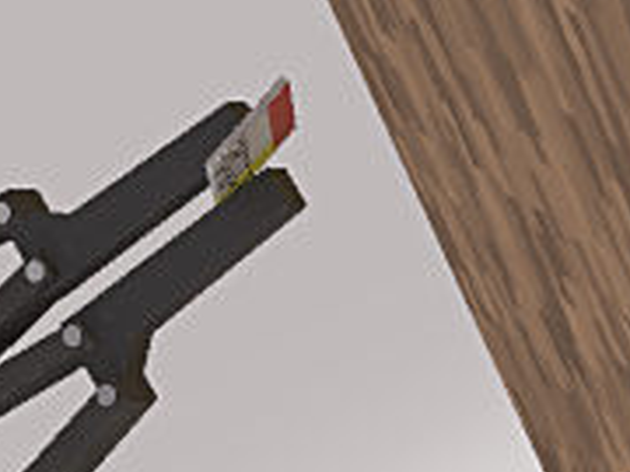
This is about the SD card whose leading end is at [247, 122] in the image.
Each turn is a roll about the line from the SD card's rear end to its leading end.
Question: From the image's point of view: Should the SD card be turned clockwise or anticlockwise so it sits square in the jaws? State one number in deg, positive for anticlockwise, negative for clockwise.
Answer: -20
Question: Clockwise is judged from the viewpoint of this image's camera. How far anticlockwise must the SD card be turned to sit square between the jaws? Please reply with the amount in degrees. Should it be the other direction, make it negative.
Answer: -20
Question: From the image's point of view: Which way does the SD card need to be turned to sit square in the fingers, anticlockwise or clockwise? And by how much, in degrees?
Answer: 20 degrees clockwise
